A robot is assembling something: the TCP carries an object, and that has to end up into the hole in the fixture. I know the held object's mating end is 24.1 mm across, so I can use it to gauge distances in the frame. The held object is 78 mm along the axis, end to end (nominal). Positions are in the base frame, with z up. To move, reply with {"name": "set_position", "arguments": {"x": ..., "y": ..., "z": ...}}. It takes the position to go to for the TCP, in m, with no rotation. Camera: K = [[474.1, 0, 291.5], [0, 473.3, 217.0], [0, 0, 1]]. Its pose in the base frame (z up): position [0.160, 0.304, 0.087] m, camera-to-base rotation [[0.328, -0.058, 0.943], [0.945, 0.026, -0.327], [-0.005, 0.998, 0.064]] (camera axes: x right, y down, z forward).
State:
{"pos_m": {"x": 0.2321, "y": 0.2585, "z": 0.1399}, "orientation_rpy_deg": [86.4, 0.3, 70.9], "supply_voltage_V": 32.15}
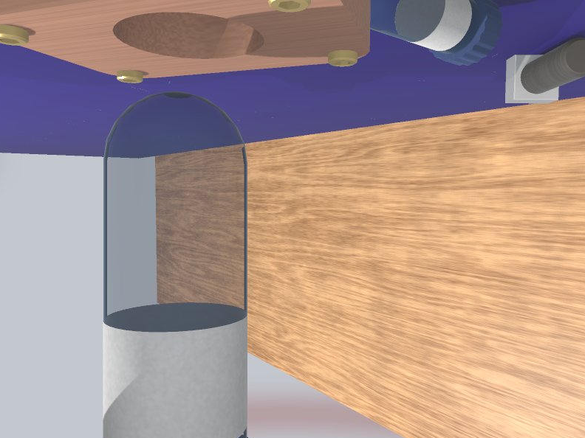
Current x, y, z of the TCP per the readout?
{"x": 0.2321, "y": 0.2585, "z": 0.1399}

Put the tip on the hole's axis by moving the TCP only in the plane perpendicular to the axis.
{"name": "set_position", "arguments": {"x": 0.2310, "y": 0.2618, "z": 0.1399}}
